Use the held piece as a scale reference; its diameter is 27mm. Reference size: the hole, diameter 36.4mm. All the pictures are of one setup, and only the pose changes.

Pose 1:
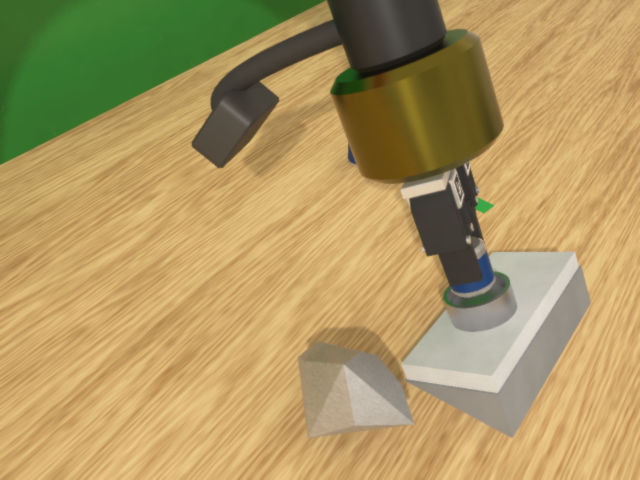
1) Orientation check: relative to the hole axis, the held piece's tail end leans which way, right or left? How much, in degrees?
0 deg
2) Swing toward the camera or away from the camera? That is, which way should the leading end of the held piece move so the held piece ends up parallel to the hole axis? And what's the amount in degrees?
0 deg
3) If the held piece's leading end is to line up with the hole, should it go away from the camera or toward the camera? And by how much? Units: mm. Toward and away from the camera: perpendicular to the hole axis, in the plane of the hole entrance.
away, 3.3 mm
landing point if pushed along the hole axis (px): (475, 291)

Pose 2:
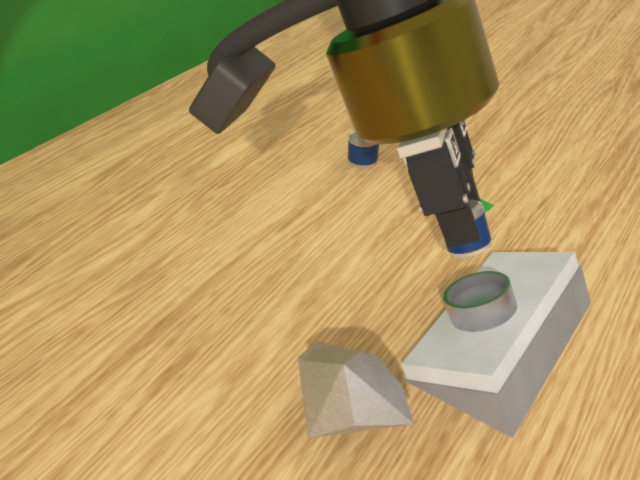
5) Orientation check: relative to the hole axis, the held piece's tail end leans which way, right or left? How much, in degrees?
right, 2 deg
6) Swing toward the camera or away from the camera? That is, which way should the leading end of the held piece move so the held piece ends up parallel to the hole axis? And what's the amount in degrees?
away, 3 deg
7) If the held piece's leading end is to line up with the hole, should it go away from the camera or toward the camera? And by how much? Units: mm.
toward, 7.3 mm
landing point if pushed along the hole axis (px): (480, 281)
